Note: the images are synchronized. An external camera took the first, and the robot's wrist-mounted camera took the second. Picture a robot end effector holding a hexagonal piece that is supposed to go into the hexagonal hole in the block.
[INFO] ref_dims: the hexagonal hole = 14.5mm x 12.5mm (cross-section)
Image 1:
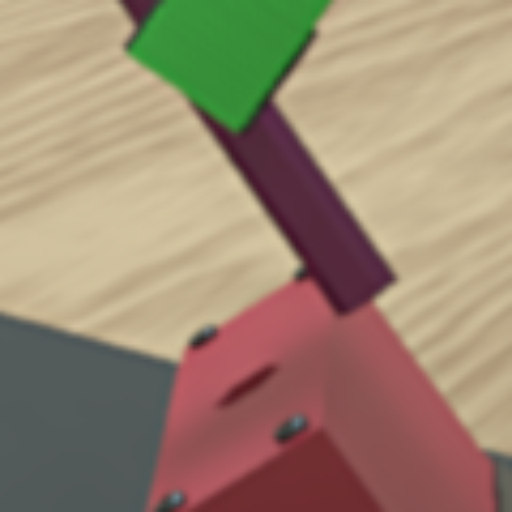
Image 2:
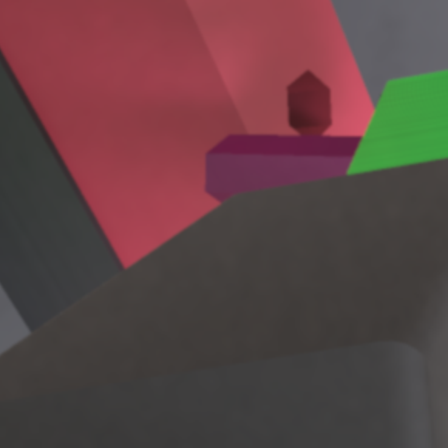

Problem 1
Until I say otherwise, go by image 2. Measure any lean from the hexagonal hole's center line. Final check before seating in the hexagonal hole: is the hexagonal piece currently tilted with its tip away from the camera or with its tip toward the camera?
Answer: It is tilted with its tip 2° toward the camera.
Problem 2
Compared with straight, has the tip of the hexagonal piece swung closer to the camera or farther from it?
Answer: closer
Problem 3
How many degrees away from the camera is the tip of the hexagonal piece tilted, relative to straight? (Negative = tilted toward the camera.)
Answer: -2°
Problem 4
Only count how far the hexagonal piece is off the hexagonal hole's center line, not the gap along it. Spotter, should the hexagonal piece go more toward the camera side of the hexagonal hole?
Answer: No
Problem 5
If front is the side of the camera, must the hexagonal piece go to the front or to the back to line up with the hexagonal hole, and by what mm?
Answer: To the back, 24 mm.
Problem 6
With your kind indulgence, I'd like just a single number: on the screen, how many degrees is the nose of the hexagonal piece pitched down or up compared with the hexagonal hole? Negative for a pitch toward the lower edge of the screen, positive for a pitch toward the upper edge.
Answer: +5°
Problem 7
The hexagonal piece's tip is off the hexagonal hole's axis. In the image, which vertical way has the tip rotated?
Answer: Up
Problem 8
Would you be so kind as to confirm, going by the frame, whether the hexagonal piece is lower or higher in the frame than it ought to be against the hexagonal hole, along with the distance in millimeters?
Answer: Lower, 10 mm
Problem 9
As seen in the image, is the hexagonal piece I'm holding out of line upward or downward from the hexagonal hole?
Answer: downward
